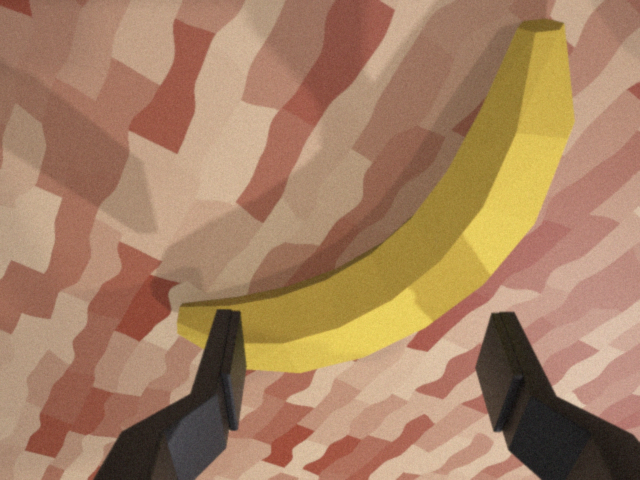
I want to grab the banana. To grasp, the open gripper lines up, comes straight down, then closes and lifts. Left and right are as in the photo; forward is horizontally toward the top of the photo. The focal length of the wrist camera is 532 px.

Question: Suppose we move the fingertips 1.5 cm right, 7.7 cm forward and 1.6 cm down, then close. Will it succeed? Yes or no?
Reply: No

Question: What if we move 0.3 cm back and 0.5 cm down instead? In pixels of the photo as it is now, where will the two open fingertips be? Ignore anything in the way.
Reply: [245, 333] and [474, 335]

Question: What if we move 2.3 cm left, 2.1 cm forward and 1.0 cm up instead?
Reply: [135, 309] and [413, 311]

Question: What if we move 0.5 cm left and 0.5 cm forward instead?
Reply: [225, 325] and [468, 326]

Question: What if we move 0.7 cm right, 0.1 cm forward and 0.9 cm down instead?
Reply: [272, 313] and [500, 315]
